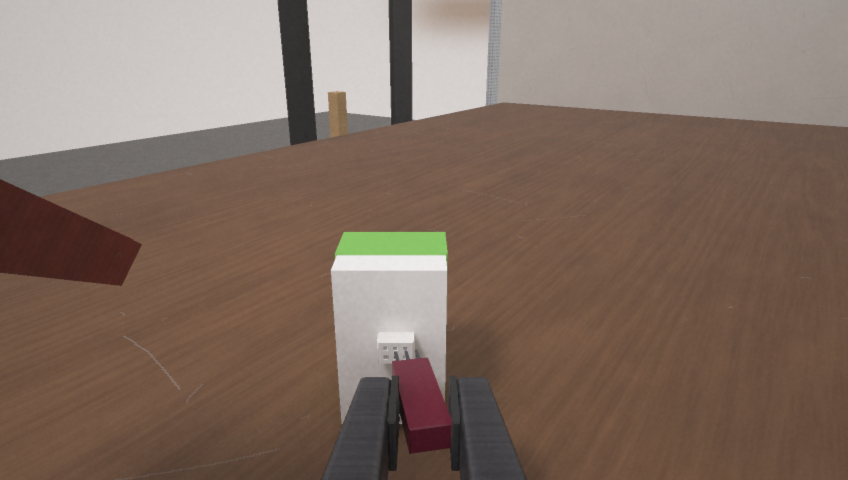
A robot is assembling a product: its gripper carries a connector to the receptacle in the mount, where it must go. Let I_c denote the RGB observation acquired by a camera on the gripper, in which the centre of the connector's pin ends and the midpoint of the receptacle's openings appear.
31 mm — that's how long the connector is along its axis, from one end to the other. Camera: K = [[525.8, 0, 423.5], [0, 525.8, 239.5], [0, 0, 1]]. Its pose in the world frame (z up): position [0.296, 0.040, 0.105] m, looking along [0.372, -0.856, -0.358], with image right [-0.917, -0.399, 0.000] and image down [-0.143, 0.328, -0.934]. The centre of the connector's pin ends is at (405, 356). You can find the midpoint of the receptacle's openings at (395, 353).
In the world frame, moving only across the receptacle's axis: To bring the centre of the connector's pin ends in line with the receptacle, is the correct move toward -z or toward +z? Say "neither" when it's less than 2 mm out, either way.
neither

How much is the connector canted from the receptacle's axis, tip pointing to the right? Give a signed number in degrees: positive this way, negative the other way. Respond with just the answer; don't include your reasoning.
-11

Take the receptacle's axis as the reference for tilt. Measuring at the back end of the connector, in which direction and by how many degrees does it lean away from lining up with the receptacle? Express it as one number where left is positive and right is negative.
-11°

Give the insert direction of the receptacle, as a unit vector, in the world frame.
[0.40, -0.92, 0.00]

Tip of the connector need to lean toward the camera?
Yes

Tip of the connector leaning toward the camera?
No

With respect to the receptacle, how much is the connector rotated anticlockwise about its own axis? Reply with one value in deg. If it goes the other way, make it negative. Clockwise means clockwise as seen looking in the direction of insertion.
0

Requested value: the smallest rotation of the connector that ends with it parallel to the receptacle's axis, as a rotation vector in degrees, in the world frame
[-2, -1, -11]

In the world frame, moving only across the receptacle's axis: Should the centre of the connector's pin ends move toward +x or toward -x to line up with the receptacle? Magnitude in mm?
3 mm +x

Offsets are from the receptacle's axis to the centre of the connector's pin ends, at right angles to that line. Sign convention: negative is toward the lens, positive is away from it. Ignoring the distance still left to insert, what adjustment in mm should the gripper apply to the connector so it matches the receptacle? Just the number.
2

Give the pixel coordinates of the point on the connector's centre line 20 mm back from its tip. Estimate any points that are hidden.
(421, 405)

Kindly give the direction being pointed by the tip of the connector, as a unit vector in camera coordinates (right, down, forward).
[-0.19, -0.32, 0.93]

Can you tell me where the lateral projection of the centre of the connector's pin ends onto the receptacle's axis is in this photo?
(394, 360)

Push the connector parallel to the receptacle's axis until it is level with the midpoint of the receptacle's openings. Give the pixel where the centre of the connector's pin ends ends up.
(406, 348)
